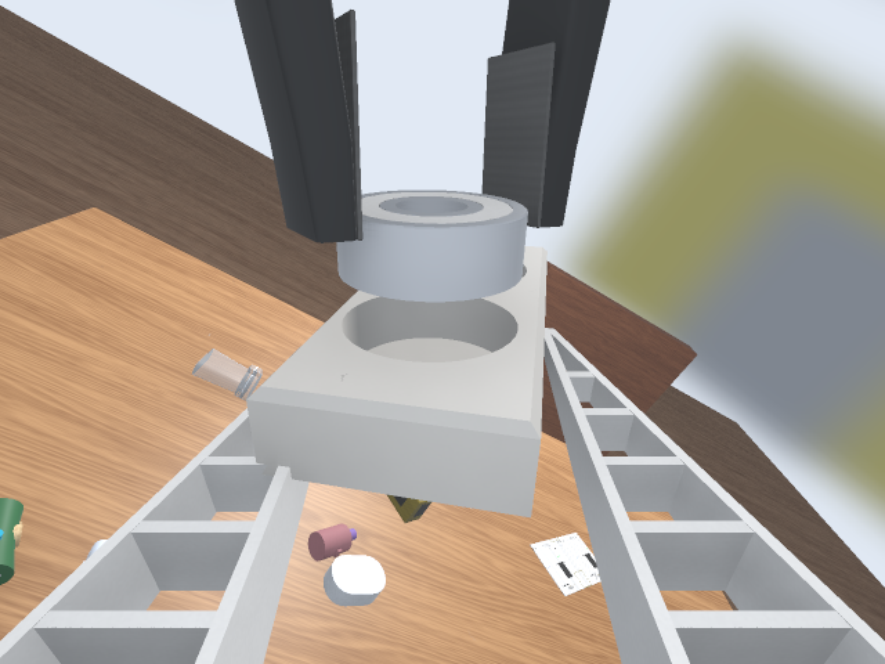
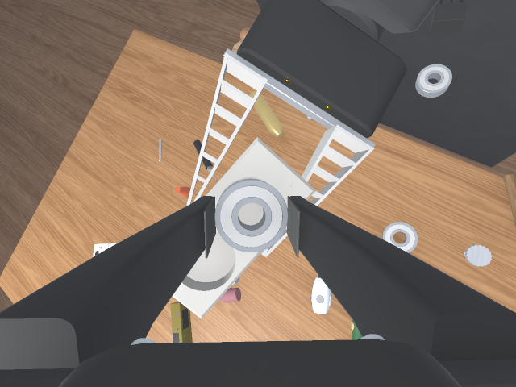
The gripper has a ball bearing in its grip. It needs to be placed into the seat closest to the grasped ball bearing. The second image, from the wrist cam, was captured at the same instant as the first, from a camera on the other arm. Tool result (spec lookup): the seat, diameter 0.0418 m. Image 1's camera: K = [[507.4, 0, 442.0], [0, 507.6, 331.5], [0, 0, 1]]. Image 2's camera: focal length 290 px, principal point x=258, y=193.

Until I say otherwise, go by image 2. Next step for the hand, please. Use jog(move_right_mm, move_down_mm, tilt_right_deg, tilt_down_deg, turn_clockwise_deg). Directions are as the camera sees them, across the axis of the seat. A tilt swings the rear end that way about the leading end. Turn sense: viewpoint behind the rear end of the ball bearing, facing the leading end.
jog(0.0, 0.0, 0, 0, 0)
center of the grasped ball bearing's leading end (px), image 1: x=430, y=268
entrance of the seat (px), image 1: x=430, y=321
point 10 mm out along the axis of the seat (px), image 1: x=430, y=281
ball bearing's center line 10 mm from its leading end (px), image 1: x=431, y=225
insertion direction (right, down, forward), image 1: [-0.02, 0.91, 0.42]
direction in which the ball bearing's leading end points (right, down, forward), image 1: [-0.02, 0.91, 0.42]
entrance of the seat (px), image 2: x=249, y=209
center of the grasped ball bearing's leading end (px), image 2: x=250, y=212
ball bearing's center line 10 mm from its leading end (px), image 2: x=251, y=215
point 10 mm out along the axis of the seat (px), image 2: x=250, y=211
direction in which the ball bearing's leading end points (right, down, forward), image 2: [-0.07, -0.10, 0.99]
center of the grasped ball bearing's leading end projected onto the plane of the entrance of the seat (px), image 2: x=249, y=209
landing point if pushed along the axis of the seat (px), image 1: x=430, y=321
